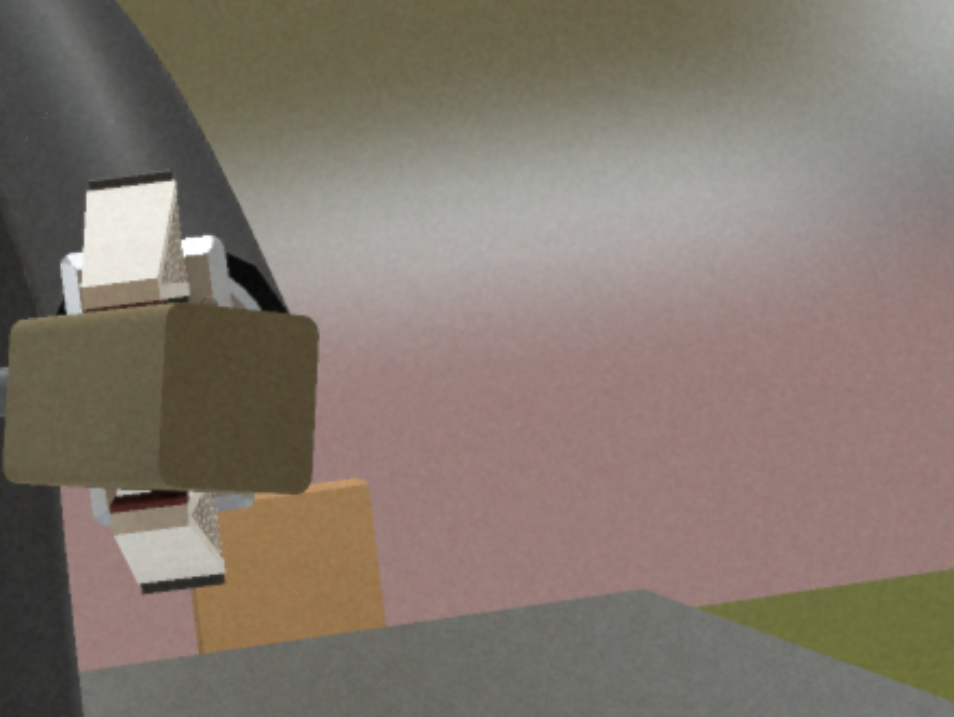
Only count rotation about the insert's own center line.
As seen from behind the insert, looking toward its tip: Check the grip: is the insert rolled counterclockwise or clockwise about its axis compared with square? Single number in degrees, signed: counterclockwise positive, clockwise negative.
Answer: 12
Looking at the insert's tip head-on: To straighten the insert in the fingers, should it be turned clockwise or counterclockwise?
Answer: Counterclockwise
